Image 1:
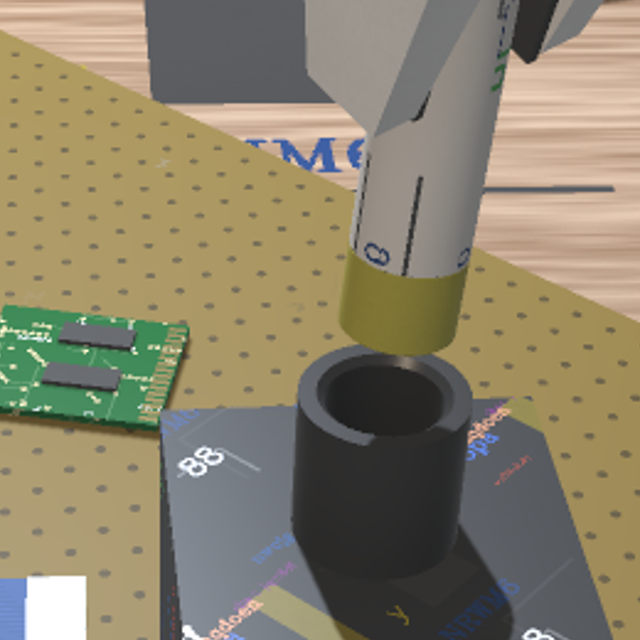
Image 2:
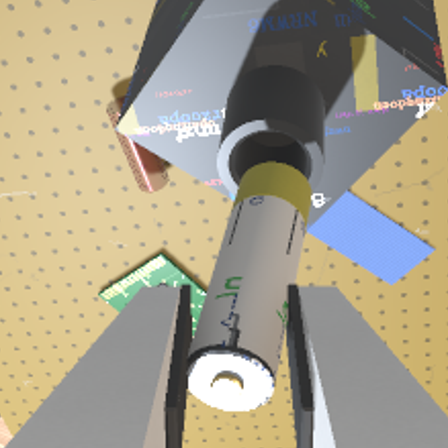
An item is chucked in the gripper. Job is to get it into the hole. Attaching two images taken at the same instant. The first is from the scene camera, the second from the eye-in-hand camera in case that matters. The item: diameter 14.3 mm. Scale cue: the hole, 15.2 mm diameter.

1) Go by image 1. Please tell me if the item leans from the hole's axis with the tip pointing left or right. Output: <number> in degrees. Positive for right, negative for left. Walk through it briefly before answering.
Tip at (396, 326)
30 mm back along its center line: (435, 96)
If it were straight, that would be at (415, 102)
The difference has a component of 19.4 px right
At about 9.04 px/mm, that's 19.4 / 9.04 = 2.1 mm
Its back end leans asin(2.1 / 30) = 4° that way, so its tip points left
=> -4
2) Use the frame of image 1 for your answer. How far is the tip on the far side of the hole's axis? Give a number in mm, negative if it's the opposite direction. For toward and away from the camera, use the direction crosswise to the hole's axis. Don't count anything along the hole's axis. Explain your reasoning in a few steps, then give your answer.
Image 1: tip at (396, 326), hole at (385, 393)
Image 2: tip at (275, 192), hole at (270, 165)
Let g be the gap along the axis, d the offset away from image 1's camera, and s the offset to the right in image 1
s ≈ 0.7 mm
In image 1 it looks 8.2 mm out along the axis: 0.81 g + 0.59 d = 8.2
In image 2 it looks 1.5 mm across the axis (right is positive): -0.68 d - 0.73 s = 1.5
Solving: g = 12.3 mm, d = -3.0 mm
=> -3.0
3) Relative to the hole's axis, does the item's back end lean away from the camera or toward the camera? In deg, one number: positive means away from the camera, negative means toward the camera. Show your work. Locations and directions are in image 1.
If it were straight, the item would be seen about 56° from end-on
It's seen about 59° from end-on
Its back end leans 59 - 56 = 3° away from the camera, so its tip points toward the camera
=> 3
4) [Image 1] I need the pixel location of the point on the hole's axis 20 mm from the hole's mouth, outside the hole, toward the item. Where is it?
(396, 258)
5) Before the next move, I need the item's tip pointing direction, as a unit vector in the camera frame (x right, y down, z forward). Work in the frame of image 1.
[-0.12, 0.80, 0.59]
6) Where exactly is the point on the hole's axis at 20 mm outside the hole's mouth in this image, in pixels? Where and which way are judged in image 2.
(264, 226)
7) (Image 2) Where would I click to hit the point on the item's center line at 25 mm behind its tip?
(254, 276)
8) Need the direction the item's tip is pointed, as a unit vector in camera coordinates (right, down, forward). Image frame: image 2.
[0.18, -0.70, 0.69]
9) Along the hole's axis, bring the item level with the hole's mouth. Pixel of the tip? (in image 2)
(278, 155)
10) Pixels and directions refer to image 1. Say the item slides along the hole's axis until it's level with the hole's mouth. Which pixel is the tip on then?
(389, 408)
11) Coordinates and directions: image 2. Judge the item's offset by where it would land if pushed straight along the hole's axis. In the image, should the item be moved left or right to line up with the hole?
Left
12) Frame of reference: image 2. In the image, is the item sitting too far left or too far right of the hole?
Right
